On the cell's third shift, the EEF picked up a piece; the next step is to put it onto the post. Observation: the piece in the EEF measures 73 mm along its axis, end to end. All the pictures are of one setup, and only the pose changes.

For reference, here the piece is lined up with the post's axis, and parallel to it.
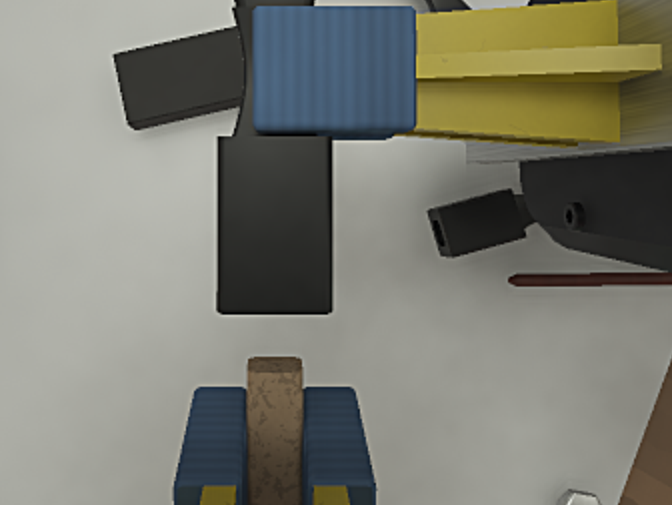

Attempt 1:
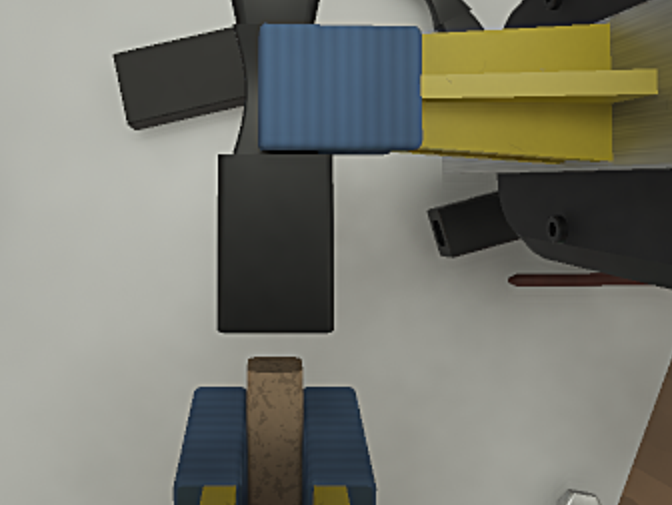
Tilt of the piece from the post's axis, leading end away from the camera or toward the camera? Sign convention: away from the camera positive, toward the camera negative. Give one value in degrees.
0

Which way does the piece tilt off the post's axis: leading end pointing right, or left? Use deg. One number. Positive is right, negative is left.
0

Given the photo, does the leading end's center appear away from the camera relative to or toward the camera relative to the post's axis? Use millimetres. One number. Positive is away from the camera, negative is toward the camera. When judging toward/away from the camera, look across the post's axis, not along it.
0.0
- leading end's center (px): (275, 321)
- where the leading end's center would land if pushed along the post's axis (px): (275, 364)

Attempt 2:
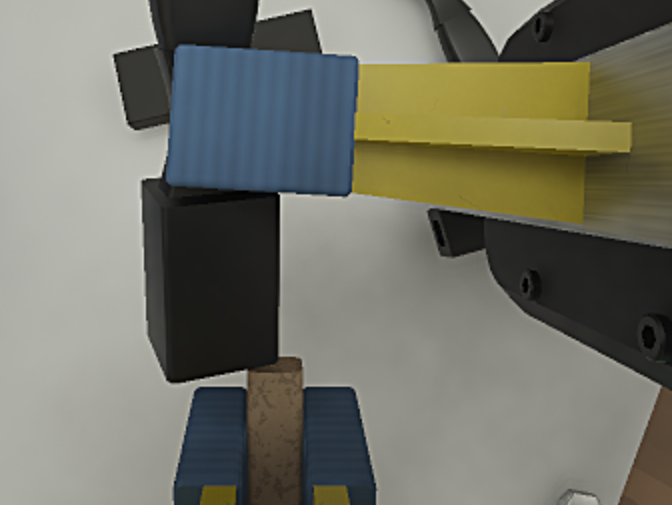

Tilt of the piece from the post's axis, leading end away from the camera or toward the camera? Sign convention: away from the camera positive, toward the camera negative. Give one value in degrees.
14

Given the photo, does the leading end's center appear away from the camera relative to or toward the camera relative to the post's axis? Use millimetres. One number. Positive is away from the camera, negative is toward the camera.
0.0
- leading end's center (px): (210, 347)
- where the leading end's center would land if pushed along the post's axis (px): (210, 365)

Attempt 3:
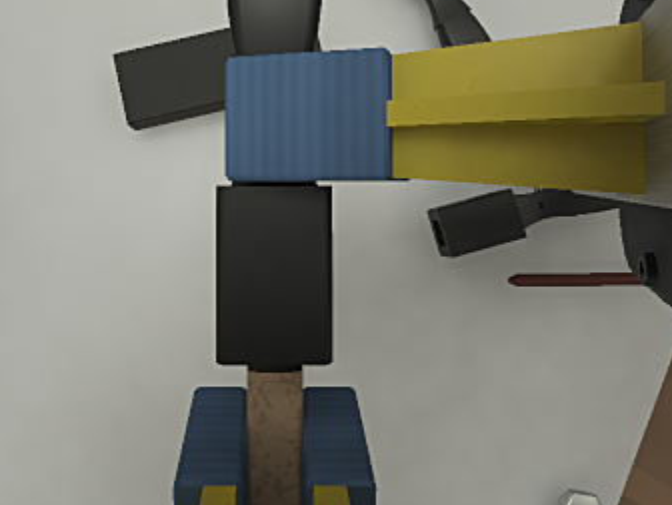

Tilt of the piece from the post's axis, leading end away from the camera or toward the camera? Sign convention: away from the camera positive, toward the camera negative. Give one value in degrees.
0

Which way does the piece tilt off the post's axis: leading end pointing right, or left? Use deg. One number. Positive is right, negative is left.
0

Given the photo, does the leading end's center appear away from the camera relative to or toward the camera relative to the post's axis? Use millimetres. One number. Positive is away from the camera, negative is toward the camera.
0.0
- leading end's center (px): (274, 350)
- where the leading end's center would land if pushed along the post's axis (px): (274, 364)

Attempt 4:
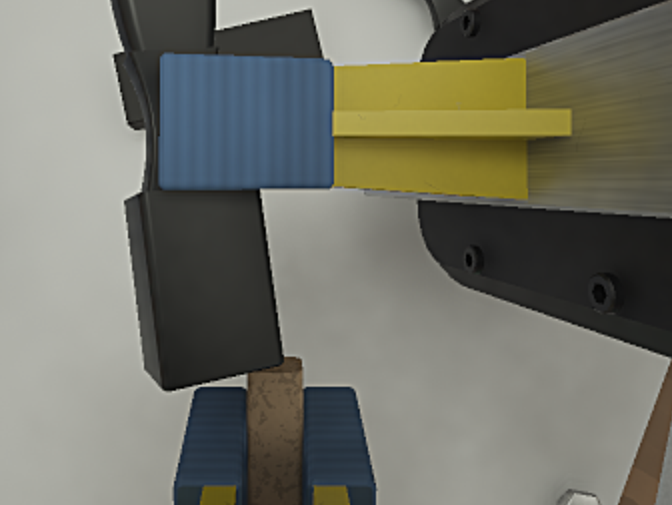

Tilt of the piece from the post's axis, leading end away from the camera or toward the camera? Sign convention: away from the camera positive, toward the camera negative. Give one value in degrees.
-3

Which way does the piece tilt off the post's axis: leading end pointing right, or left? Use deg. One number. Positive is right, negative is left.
8

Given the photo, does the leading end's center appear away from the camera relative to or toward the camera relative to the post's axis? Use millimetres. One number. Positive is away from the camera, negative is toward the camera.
-7.1
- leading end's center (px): (211, 367)
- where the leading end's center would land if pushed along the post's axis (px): (211, 380)

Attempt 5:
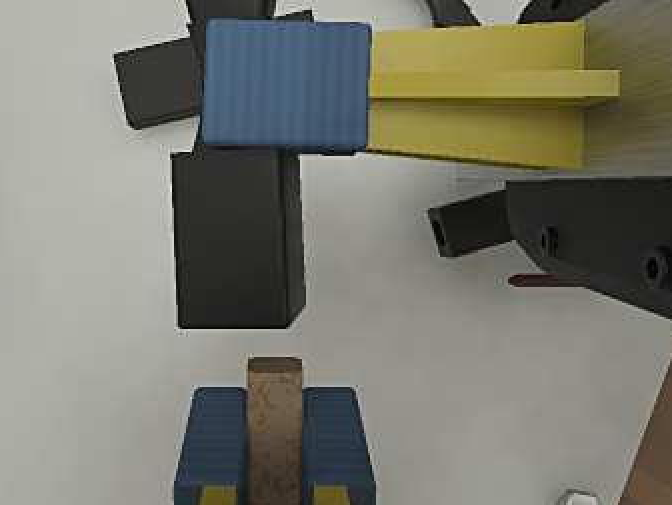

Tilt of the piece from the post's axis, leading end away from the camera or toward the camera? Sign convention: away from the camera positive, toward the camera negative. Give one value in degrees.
0

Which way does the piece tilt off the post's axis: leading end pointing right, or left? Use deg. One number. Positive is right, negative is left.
3

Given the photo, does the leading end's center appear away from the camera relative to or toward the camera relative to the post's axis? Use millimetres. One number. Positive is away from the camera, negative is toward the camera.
-0.1
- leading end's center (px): (245, 316)
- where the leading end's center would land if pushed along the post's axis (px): (245, 364)

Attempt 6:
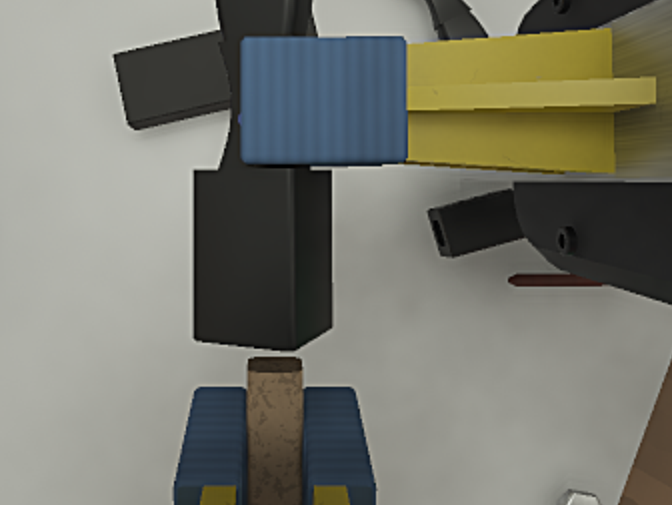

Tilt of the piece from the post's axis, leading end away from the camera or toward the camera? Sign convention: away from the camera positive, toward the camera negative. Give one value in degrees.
0

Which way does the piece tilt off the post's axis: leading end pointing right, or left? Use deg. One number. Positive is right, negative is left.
0

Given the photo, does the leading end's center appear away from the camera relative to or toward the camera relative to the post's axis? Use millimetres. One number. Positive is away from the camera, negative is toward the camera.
0.0
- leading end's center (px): (265, 334)
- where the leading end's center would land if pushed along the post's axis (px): (265, 364)

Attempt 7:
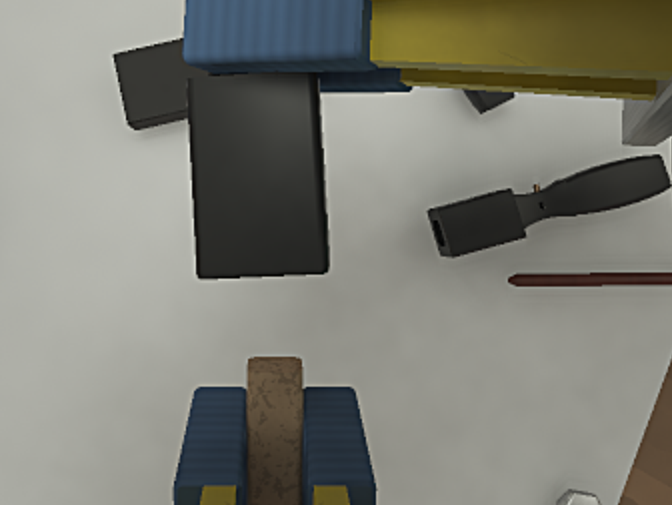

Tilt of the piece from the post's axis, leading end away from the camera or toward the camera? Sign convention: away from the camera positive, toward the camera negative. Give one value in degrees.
0

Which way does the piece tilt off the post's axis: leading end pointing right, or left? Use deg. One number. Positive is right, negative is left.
3

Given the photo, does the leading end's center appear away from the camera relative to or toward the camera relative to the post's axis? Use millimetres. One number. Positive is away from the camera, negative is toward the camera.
-11.2
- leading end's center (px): (268, 267)
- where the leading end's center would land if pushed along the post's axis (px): (268, 389)
